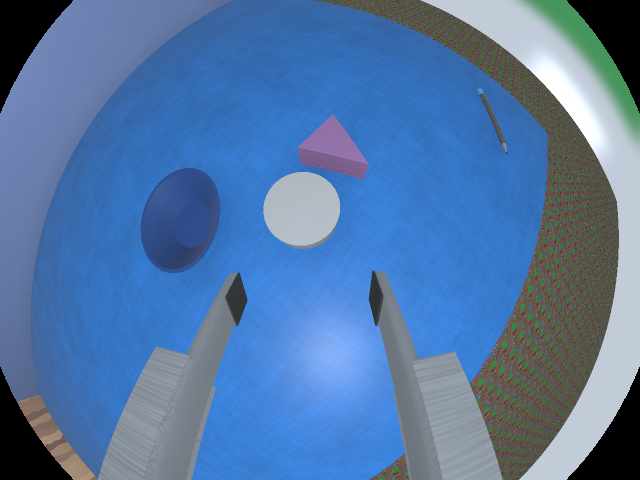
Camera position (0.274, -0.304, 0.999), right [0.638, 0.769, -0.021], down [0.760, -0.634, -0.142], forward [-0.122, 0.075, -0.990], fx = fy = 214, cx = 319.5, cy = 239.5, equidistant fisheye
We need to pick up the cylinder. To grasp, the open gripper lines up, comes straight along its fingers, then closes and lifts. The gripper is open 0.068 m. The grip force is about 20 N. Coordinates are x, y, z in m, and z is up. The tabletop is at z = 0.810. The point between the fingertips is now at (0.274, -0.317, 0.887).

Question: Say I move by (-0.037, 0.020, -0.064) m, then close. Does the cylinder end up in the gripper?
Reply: Yes.

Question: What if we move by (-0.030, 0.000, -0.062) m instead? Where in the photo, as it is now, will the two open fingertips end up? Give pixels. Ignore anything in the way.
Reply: (250, 253) and (330, 252)

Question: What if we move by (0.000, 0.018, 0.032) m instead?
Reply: (246, 265) and (418, 260)
